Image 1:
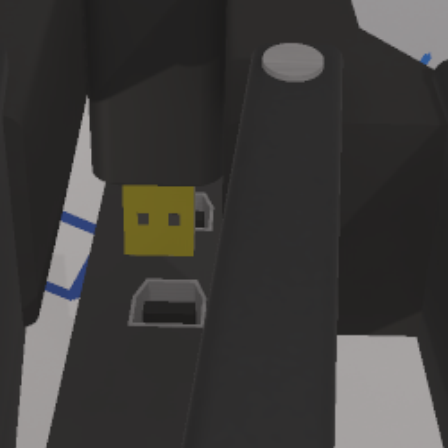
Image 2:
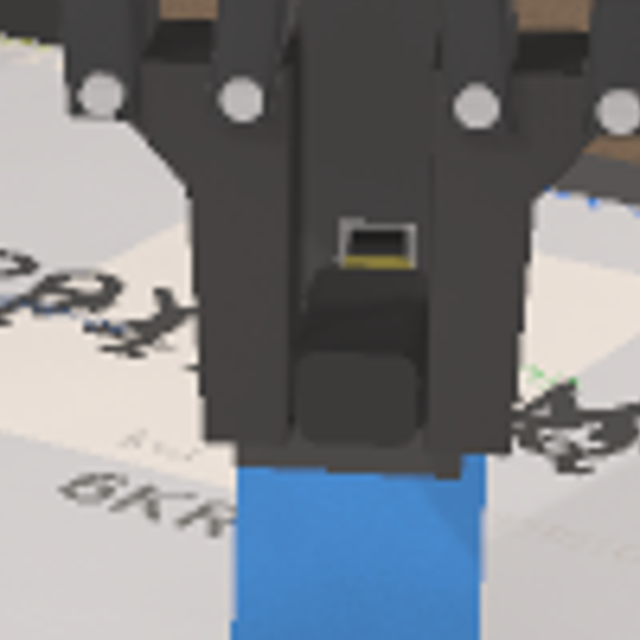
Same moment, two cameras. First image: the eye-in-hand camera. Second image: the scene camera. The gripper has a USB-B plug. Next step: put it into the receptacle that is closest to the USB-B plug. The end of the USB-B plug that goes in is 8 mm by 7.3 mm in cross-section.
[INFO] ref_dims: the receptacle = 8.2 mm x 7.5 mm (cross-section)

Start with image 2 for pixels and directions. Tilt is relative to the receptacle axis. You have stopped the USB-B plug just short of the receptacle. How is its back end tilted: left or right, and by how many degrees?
Left, 2°
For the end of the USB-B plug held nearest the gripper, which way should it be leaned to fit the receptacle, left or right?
right
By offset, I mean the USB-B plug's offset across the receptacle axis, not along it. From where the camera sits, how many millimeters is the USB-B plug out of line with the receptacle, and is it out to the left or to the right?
0.7 mm, to the right
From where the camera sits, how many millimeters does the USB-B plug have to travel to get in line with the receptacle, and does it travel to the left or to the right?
0.7 mm, to the left
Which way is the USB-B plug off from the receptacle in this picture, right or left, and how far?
Right, 0.7 mm
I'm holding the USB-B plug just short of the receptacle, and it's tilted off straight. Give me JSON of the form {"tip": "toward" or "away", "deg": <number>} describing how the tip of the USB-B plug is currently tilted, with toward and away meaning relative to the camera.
{"tip": "away", "deg": 3}
